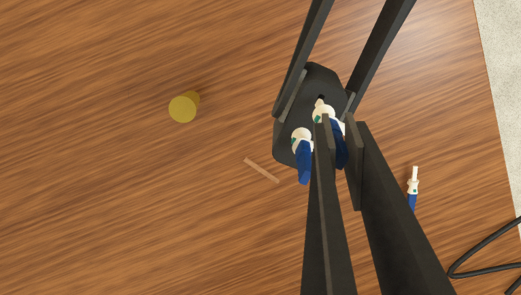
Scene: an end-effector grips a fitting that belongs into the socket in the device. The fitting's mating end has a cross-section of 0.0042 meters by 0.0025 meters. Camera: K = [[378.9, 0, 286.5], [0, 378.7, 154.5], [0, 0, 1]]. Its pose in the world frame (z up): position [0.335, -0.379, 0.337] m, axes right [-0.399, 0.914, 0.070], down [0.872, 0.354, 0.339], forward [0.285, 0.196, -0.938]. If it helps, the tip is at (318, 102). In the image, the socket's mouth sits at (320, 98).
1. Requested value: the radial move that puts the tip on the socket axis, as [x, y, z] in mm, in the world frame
[-0.8, 0.9, 0.1]

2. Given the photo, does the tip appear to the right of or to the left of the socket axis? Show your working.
Tip at (318, 102), socket at (320, 98)
Gap along the axis ≈ 4.2 mm
Pushed straight in, it lands at (317, 99)
Its miss has a component of 2.6 px to the left
Scale that way ≈ 2.08 px/mm
Offset = 2.6 / 2.08 = 1.2 mm
Final answer: left

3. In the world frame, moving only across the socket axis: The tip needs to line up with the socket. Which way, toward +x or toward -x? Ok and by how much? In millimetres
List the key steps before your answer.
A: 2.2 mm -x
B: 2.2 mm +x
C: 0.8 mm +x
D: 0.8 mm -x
Move to the right ≈ 1.2 mm, along [-0.63, 0.77, 0.09]
Move away from the viewer ≈ 0.0 mm, along [0.76, 0.64, -0.11]
x: 1.2 × -0.63 + 0.0 × 0.76 = -0.8 mm
Final answer: D

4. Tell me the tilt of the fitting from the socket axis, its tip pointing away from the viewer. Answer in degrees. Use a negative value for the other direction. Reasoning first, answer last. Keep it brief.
If it were straight, the fitting would be seen about 20° from end-on
It's seen about 23° from end-on
Its rear end leans 23 - 20 = 3° away from the viewer, so its tip points toward the viewer
Final answer: -3

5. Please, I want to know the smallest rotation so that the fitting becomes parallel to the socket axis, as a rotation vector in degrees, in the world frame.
[4, 0, -1]

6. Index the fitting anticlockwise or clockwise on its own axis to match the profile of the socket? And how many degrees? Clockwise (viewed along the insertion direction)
Hard to tell from this view: somewhere between 16 deg clockwise and 13 deg anticlockwise. A closer look or another angle would help.

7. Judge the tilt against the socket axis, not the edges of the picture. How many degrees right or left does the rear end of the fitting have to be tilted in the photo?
3° left.

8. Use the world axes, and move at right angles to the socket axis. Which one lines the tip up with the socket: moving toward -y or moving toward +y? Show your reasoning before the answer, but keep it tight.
Move to the right ≈ 1.2 mm, along [-0.63, 0.77, 0.09]
Move away from the viewer ≈ 0.0 mm, along [0.76, 0.64, -0.11]
y: 1.2 × 0.77 + 0.0 × 0.64 = 0.9 mm
Final answer: +y

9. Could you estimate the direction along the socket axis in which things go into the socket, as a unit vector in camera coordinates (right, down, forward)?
[-0.01, -0.46, 0.89]

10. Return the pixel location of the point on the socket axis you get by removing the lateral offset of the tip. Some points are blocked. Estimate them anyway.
(321, 101)
